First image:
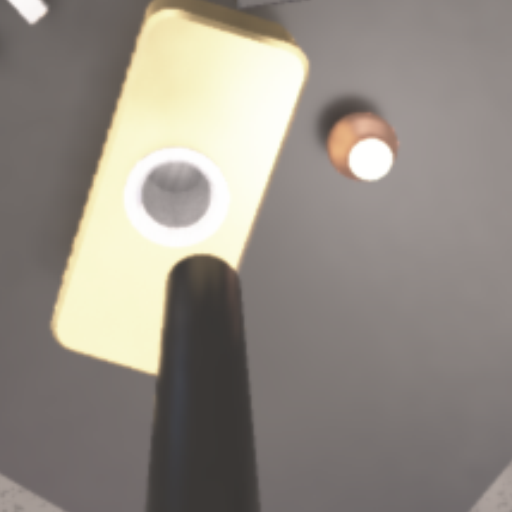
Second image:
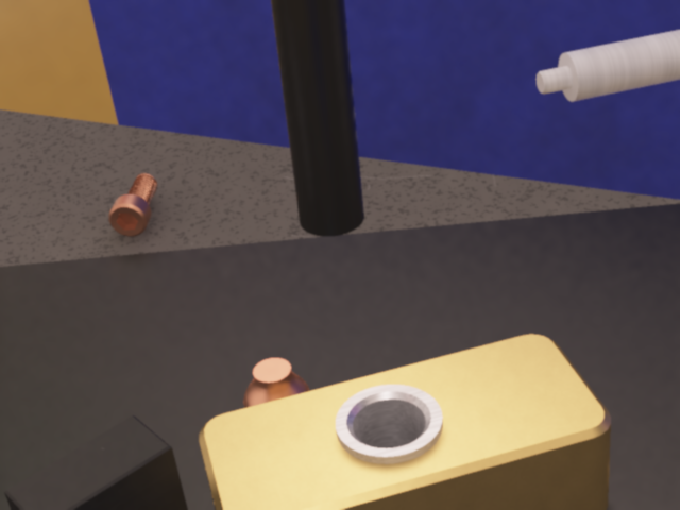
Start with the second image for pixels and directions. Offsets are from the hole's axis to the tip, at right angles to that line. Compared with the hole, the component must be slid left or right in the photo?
Right

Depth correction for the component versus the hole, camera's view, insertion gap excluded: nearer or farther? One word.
nearer
